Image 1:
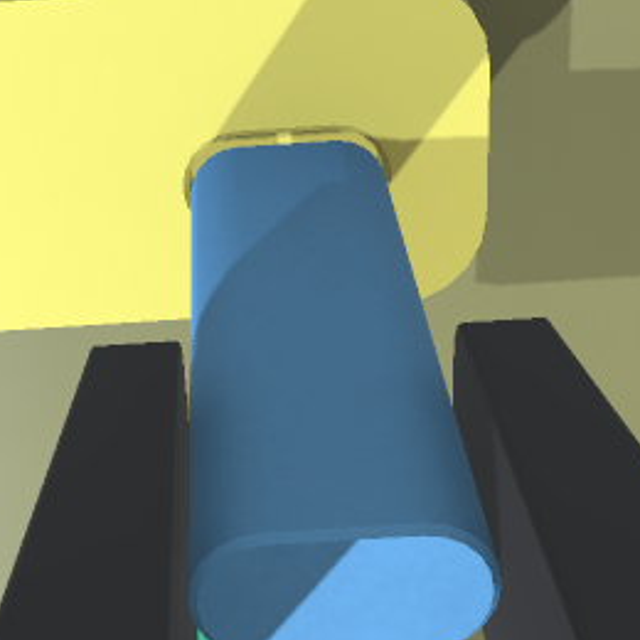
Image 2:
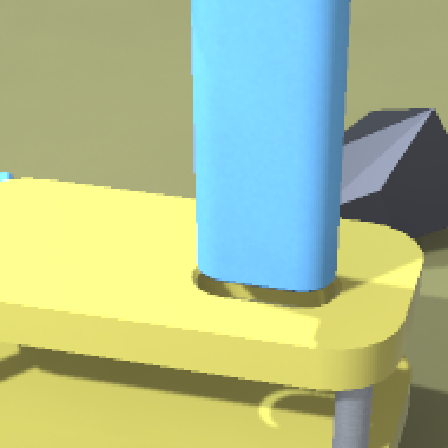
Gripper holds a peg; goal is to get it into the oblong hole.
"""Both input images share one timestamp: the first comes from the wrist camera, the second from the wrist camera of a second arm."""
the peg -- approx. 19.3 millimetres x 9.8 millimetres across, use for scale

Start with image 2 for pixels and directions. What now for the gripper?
It's lined up and straight, so slide it straight in.
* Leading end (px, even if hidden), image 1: (288, 188)
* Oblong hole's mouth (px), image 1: (287, 182)
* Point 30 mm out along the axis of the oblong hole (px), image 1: (305, 317)
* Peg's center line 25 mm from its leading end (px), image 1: (303, 299)
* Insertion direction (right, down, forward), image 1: [0.00, -0.48, 0.88]
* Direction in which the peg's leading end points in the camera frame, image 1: [0.00, -0.48, 0.88]
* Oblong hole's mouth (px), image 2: (266, 281)
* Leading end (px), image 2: (266, 271)
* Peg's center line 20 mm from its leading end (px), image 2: (268, 131)
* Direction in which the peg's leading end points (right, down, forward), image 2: [-0.03, 0.74, 0.67]
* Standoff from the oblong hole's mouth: 1.6 mm
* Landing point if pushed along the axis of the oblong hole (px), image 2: (266, 281)
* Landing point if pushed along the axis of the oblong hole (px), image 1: (287, 182)
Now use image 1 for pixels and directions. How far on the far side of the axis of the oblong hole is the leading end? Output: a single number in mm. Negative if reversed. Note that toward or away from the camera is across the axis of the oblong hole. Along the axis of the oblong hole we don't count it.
0.0
